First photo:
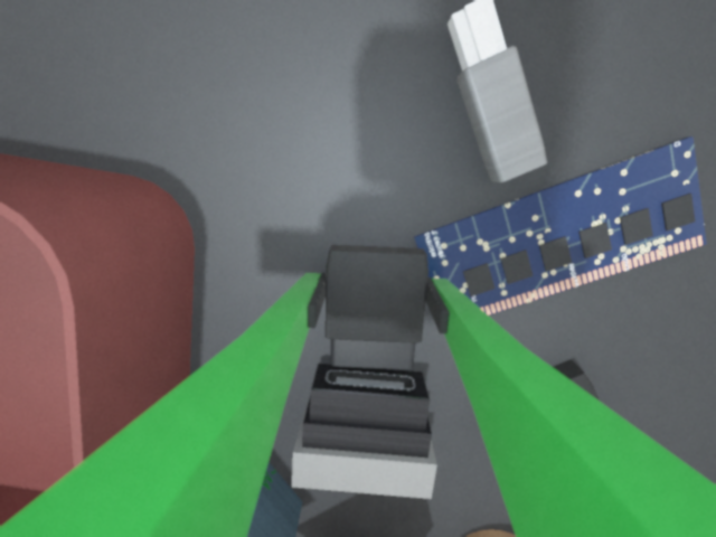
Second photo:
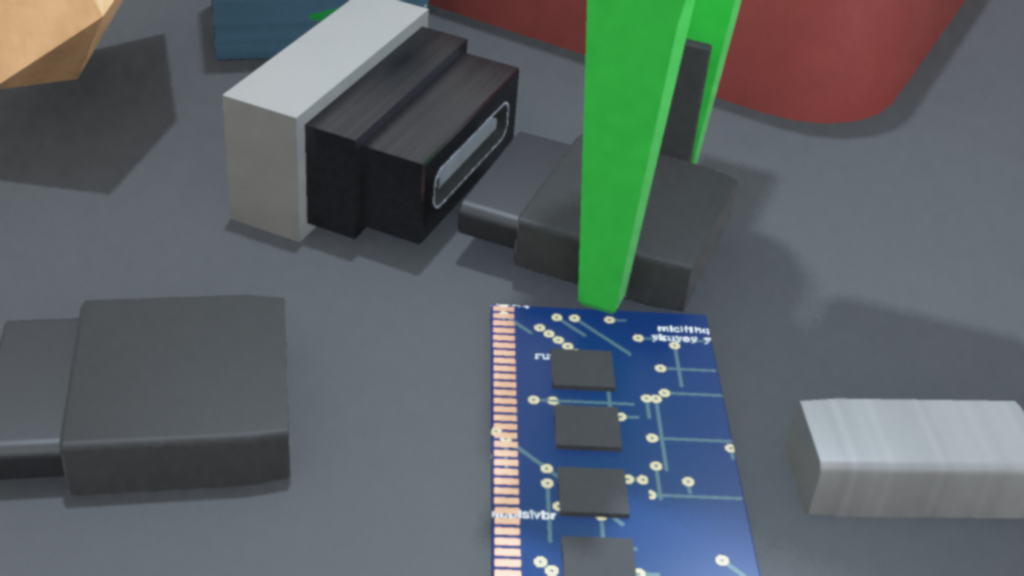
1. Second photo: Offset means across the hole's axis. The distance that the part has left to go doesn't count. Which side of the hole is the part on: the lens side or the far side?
the far side
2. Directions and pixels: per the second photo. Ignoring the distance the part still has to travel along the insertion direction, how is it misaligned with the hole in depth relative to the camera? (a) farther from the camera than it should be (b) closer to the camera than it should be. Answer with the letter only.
a
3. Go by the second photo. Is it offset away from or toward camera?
Away
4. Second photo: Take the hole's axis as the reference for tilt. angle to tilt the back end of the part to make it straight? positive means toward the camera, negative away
+2°
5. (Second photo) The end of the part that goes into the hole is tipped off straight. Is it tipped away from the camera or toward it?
toward
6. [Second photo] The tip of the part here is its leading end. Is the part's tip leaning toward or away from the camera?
It's leaning toward the camera.
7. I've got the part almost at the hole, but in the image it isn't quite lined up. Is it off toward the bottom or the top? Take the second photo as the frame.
bottom
